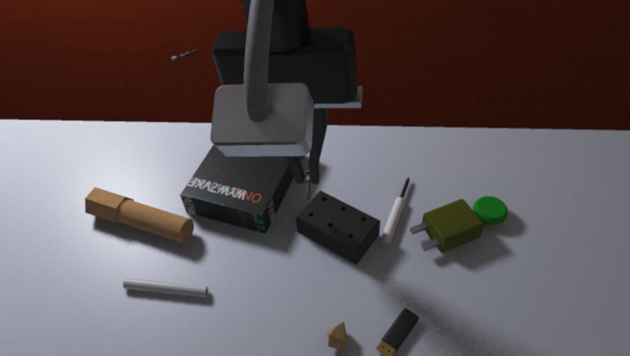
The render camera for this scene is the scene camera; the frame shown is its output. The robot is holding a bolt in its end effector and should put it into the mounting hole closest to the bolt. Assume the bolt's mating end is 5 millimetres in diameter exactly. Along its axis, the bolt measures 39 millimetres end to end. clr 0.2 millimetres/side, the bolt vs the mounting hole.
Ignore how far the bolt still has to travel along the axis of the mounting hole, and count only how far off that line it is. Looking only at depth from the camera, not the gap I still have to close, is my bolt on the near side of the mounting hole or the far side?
It's on the far side.
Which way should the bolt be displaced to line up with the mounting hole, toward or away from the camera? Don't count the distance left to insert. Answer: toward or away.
toward
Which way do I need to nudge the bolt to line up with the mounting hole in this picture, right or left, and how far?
Right, 1.5 mm
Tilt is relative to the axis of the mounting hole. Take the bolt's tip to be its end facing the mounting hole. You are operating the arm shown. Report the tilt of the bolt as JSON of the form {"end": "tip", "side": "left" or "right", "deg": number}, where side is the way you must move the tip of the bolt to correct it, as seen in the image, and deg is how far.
{"end": "tip", "side": "right", "deg": 2}
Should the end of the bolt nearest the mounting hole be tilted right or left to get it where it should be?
right
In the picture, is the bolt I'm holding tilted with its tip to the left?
Yes
